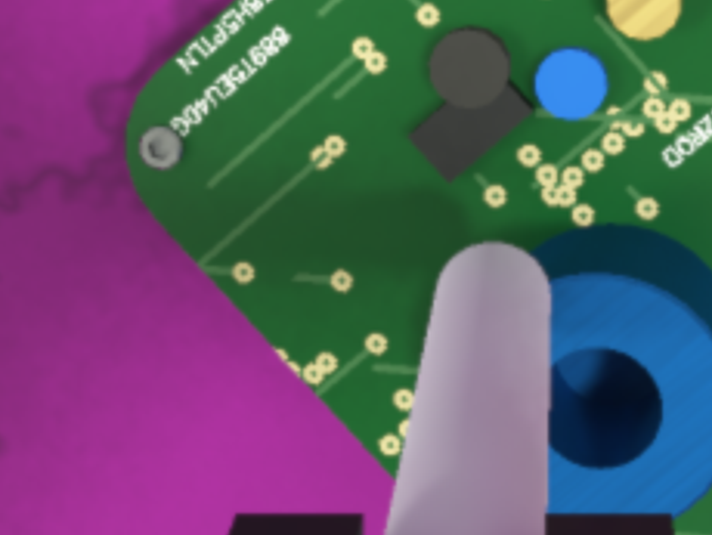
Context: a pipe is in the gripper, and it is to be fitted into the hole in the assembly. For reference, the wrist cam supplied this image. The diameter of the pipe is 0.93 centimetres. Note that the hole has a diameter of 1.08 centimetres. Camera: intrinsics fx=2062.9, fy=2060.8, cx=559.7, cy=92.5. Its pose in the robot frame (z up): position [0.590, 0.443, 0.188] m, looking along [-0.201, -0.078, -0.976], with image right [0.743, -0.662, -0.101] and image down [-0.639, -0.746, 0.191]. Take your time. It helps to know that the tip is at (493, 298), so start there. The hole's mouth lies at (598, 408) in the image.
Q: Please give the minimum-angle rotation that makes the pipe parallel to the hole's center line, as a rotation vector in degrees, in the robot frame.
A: [-4, -4, 0]

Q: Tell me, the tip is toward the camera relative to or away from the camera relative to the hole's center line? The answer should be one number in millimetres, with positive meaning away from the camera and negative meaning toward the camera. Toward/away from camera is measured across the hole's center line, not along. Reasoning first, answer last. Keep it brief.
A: Tip at (493, 298), hole at (598, 408)
Gap along the axis ≈ 4.7 mm
Pushed straight in, it lands at (500, 282)
Its miss has a component of 87.8 px toward the camera
Scale that way ≈ 11.35 px/mm
Offset = 87.8 / 11.35 = 7.7 mm
So: -7.7

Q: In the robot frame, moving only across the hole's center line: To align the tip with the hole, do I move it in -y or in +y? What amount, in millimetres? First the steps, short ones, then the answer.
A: Move right ≈ 11.2 mm, along [0.50, -0.86, 0.00]
Move away from the camera ≈ 7.7 mm, along [-0.86, -0.50, 0.00]
y: 11.2 × -0.86 + 7.7 × -0.5 = -13.5 mm
So: -y, 13.5 mm

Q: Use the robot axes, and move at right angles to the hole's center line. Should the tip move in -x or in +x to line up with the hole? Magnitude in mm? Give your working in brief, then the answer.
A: Move right ≈ 11.2 mm, along [0.50, -0.86, 0.00]
Move away from the camera ≈ 7.7 mm, along [-0.86, -0.50, 0.00]
x: 11.2 × 0.5 + 7.7 × -0.86 = -1.0 mm
So: -x, 1.0 mm

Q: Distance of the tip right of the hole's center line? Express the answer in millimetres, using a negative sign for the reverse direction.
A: -11.2

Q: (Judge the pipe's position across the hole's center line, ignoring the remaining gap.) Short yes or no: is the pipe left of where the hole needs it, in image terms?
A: Yes

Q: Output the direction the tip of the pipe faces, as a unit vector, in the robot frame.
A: [-0.08, 0.06, -0.99]

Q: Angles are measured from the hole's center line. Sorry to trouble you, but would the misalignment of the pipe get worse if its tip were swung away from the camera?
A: Yes

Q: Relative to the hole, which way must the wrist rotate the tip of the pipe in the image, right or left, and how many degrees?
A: Right, 5 degrees

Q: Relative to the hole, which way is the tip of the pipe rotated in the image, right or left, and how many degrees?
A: Left, 5 degrees
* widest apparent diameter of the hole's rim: 128 px
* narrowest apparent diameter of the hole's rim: 120 px
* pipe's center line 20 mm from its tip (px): (484, 377)
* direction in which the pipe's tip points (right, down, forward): [0.00, -0.19, 0.98]
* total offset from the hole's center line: 13.6 mm
